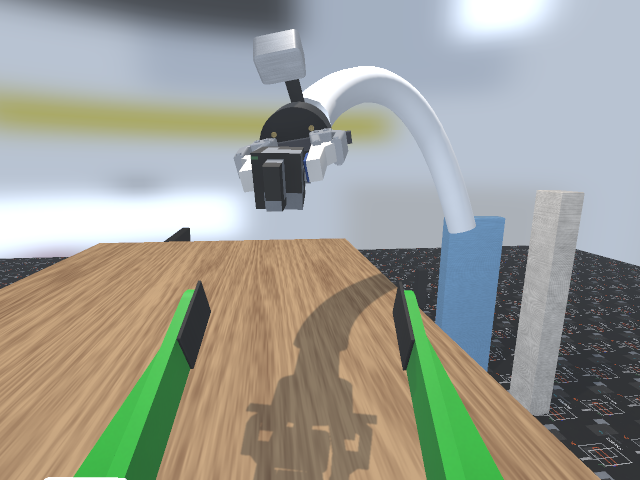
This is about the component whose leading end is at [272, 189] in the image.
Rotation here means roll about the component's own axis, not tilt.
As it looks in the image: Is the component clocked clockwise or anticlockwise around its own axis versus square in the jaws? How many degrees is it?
Clockwise, 9.1°
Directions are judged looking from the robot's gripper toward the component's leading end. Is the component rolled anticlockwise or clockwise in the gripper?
Anticlockwise
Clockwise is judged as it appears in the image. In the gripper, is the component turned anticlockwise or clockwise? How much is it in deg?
Clockwise, 9.1°
